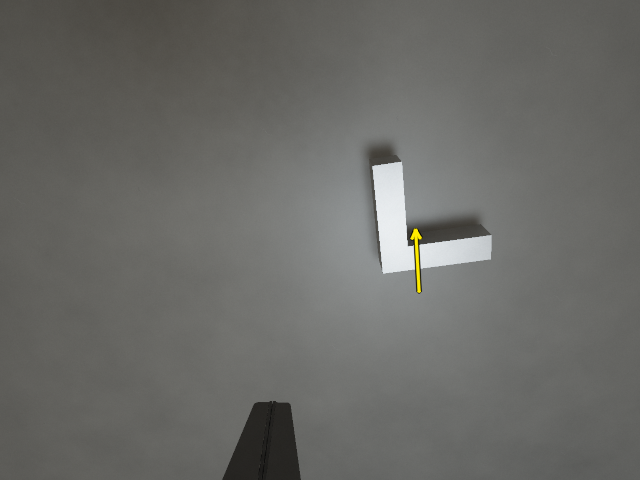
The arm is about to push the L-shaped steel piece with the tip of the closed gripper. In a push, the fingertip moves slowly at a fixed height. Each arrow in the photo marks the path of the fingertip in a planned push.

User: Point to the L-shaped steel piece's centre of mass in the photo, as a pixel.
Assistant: [413, 229]
